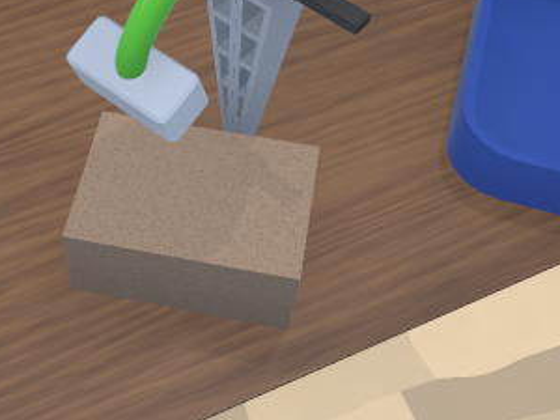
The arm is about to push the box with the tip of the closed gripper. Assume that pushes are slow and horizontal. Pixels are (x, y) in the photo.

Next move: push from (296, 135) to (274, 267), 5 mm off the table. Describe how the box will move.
It slides, and turns clockwise by about 40° (seen from above).

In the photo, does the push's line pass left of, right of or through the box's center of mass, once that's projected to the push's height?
Right of it

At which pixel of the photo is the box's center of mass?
(193, 218)

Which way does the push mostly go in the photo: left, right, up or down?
down
